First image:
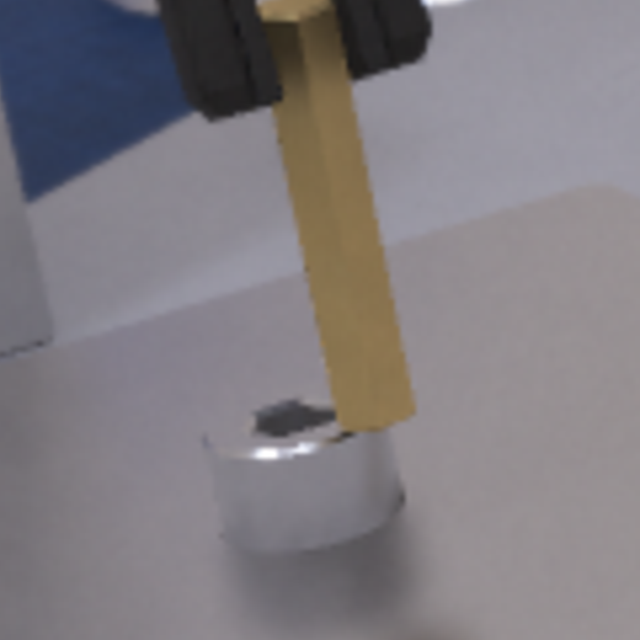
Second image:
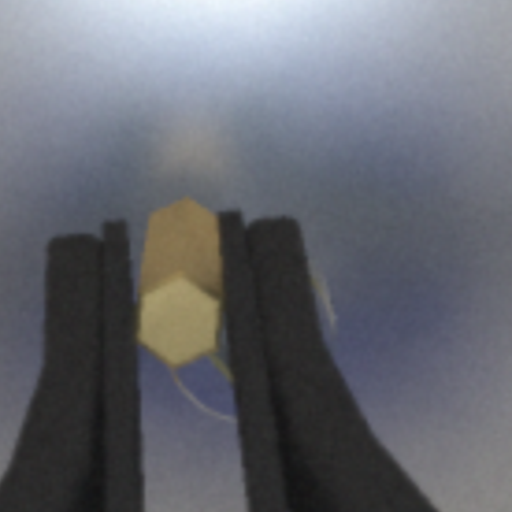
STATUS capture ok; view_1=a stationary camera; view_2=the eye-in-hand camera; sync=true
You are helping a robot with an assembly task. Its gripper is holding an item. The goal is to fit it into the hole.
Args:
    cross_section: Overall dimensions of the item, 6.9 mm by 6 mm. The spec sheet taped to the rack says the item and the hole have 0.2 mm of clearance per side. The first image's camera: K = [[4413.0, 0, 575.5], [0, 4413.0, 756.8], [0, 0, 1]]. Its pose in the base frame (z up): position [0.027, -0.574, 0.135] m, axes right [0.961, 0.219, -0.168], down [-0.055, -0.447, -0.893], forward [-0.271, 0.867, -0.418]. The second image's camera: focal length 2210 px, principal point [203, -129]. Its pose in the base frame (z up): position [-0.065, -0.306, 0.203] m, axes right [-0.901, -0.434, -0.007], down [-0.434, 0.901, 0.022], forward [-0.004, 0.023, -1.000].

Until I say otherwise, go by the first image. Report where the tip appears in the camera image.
[376, 417]

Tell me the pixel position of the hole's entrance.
[292, 416]

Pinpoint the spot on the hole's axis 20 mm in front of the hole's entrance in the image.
[241, 173]

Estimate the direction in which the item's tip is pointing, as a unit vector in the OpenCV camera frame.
[0.17, 0.89, 0.43]

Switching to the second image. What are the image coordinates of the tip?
[184, 237]

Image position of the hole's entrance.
[249, 337]

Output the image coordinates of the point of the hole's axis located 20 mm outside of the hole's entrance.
[253, 400]

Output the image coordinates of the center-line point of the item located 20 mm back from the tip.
[181, 284]

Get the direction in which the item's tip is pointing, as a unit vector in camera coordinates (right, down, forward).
[0.00, -0.01, 1.00]

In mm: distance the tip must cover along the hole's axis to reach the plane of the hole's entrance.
1.5 mm

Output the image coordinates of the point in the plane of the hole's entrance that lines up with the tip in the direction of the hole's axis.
[184, 233]

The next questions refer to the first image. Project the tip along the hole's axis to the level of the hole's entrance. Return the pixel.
[380, 435]

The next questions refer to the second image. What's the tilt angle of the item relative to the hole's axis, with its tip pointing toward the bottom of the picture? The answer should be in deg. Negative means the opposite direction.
0.8

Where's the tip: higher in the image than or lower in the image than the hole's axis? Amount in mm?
8.7 mm higher

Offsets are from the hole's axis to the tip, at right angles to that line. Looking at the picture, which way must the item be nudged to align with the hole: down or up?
Down

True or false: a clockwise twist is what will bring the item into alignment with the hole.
True

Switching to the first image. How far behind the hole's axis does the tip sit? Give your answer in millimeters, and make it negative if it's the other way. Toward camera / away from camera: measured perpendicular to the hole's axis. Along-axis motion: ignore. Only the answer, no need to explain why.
-8.1

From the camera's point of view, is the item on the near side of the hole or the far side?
The near side.
